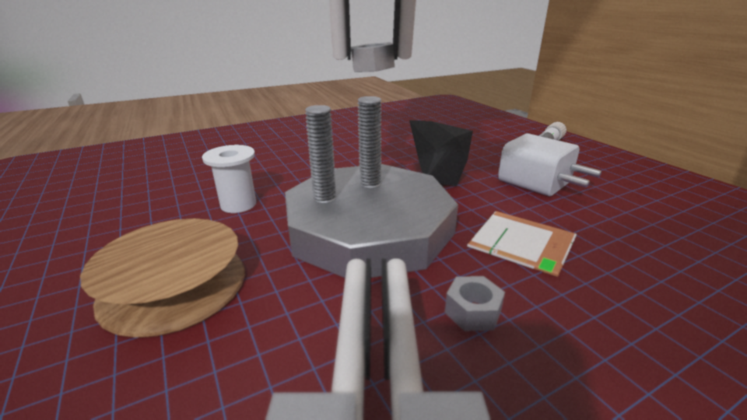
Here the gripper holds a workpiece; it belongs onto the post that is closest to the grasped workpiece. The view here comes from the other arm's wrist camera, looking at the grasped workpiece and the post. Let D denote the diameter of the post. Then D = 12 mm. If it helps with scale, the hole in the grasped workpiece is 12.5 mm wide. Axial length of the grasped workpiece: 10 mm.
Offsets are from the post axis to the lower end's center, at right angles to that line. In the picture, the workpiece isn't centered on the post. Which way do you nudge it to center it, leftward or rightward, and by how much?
Leftward, 2.1 mm

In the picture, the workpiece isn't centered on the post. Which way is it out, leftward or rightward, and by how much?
Rightward, 2.1 mm

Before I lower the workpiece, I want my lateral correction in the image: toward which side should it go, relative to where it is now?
The left.

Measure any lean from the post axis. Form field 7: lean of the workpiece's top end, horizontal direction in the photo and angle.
Left, 6°
